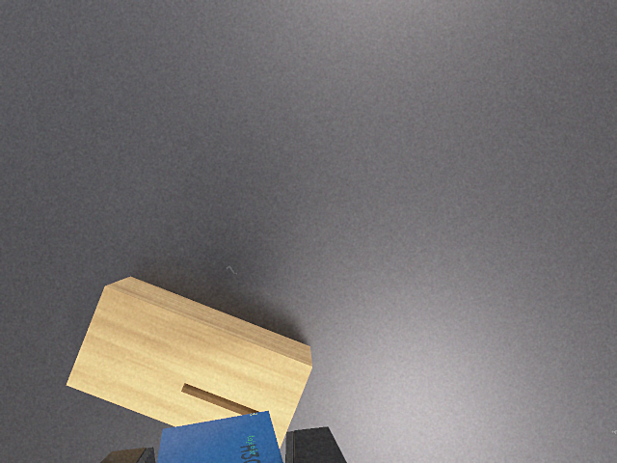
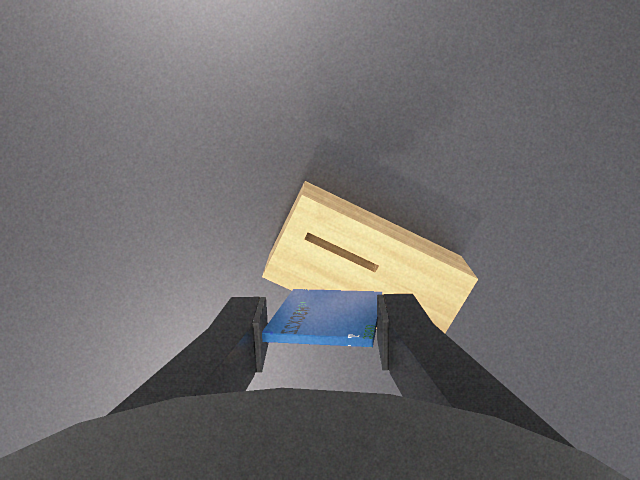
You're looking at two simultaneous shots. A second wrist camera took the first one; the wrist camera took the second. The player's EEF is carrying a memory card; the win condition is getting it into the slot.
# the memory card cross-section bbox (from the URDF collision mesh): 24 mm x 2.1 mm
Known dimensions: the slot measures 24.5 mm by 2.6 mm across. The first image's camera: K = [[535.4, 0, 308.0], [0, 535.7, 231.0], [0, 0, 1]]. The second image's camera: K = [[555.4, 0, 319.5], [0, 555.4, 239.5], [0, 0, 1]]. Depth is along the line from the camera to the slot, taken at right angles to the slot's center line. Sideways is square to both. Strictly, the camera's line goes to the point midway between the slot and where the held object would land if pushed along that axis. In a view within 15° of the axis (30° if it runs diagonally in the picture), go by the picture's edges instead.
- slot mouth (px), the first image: [224, 403]
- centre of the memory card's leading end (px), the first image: [217, 423]
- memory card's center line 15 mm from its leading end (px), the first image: [218, 456]
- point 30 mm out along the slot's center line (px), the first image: [206, 451]
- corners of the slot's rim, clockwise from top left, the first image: [184, 382], [268, 414], [264, 423], [181, 391]
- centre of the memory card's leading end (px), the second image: [337, 293]
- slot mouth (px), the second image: [341, 252]
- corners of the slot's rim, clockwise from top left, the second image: [307, 232], [379, 265], [375, 272], [303, 239]
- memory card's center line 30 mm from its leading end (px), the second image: [317, 336]
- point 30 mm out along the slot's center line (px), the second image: [344, 289]
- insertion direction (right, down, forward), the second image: [0.01, -0.29, 0.96]
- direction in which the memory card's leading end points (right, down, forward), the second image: [0.17, -0.22, 0.96]
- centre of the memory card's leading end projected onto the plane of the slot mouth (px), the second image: [336, 264]
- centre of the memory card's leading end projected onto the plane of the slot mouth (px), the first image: [229, 389]

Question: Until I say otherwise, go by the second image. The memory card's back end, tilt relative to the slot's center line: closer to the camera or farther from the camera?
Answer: closer

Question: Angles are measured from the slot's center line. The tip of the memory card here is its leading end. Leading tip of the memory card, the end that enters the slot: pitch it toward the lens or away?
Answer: Toward the lens

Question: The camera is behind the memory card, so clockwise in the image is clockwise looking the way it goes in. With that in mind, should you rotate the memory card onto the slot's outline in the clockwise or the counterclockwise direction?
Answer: Rotate it in the clockwise direction.

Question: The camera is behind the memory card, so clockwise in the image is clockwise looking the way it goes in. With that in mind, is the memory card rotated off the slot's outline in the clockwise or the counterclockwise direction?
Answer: It's rotated off in the counterclockwise direction.

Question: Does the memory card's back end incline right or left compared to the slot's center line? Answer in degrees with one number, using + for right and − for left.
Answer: -9

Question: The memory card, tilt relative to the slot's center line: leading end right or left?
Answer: right

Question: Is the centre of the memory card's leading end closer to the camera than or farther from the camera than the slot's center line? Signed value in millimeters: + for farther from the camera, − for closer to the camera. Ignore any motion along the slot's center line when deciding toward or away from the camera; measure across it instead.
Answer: +3.6

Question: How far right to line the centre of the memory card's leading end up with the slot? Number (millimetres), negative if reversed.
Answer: +1.9

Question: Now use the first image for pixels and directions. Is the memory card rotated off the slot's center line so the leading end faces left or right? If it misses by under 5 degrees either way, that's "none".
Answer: left

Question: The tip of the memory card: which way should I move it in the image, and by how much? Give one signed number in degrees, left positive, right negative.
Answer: -10°
